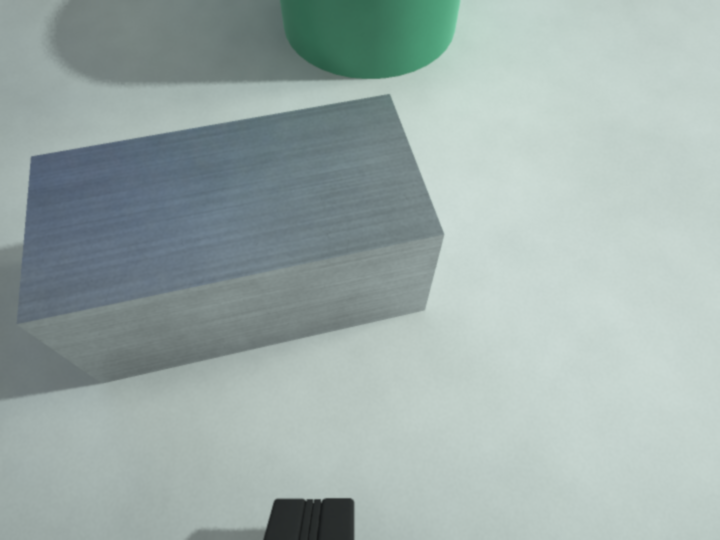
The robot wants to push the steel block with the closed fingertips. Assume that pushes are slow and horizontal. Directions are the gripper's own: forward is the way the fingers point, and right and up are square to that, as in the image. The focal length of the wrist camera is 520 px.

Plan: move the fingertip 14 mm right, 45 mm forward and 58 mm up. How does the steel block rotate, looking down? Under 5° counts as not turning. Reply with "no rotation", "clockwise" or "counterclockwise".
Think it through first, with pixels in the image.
The push goes from (314, 526) to (372, 244).
In the image, it goes mostly up.
The center of mass is at (244, 239). Projected to the push's height, it's at (248, 250).
The push's line passes right of the center of mass.
Pushing up, right of the center of mass, turns it counterclockwise.
Answer: counterclockwise
